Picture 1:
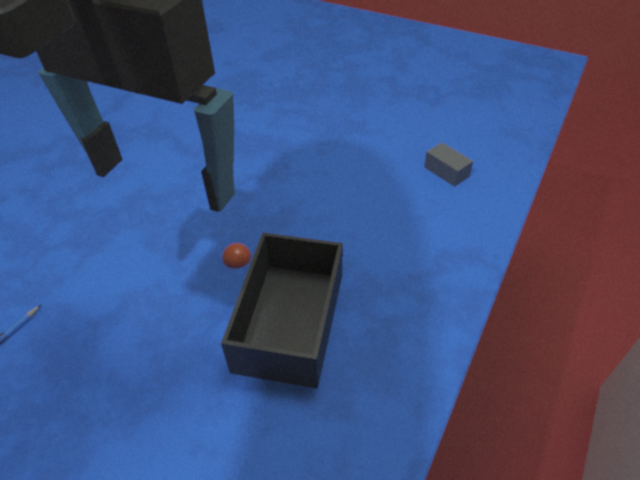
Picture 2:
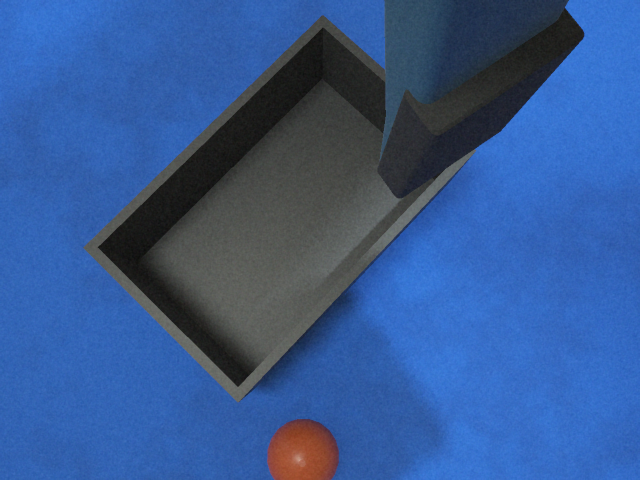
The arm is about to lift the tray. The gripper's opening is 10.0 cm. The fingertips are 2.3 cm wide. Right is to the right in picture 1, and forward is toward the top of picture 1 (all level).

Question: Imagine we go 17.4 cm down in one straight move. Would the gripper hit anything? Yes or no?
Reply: Yes
